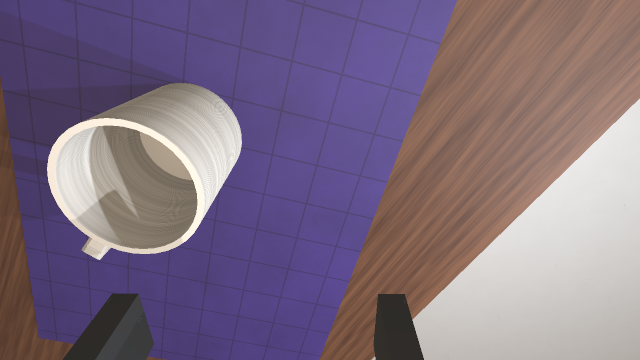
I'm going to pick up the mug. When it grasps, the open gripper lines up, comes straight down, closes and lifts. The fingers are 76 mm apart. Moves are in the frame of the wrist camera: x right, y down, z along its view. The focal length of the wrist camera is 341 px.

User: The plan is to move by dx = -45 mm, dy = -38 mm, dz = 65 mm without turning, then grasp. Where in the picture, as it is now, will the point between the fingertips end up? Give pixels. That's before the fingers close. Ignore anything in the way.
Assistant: (198, 194)

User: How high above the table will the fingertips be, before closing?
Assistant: 89 mm

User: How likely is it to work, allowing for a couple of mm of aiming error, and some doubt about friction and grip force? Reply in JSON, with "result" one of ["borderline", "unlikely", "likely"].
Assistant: {"result": "borderline"}

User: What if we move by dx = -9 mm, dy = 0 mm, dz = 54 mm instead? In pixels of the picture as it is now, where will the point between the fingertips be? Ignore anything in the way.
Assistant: (263, 272)

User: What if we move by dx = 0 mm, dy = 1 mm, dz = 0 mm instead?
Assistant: (261, 319)
